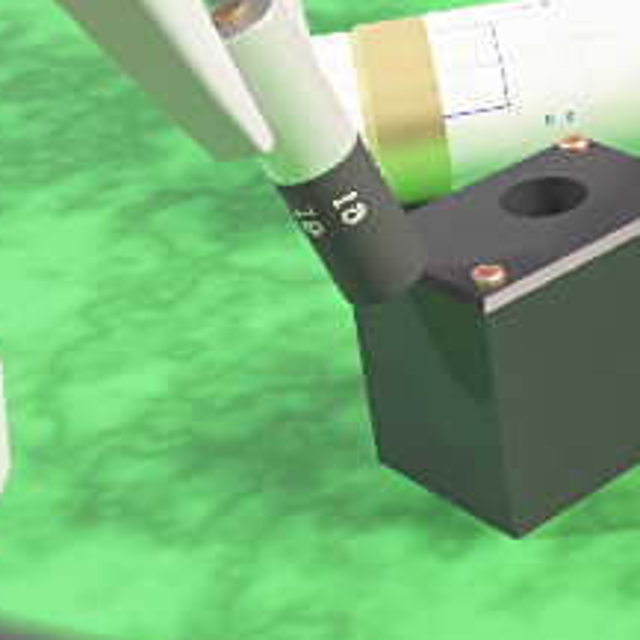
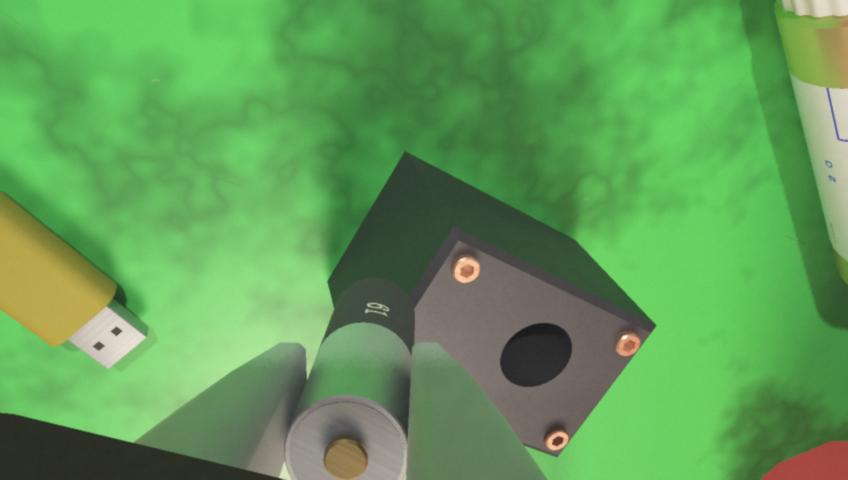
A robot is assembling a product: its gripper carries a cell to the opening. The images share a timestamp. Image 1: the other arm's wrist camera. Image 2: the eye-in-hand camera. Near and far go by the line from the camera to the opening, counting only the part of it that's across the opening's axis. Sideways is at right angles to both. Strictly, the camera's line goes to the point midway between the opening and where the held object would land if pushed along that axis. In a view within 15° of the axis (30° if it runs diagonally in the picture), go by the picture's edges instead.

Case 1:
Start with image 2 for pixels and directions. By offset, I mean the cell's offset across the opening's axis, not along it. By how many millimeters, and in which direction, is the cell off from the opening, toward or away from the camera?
26.7 mm toward the camera
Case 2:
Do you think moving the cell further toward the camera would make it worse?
Yes
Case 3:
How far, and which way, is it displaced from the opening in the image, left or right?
23.5 mm left
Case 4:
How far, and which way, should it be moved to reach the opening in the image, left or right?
23.5 mm right
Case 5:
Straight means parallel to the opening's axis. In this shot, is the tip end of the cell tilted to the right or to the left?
It's tilted to the right.
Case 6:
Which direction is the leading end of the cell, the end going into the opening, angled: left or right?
right
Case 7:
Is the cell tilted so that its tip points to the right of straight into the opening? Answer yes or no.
yes
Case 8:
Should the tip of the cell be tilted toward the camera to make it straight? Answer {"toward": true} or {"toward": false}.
{"toward": true}
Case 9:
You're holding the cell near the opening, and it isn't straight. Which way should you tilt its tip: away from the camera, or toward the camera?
toward
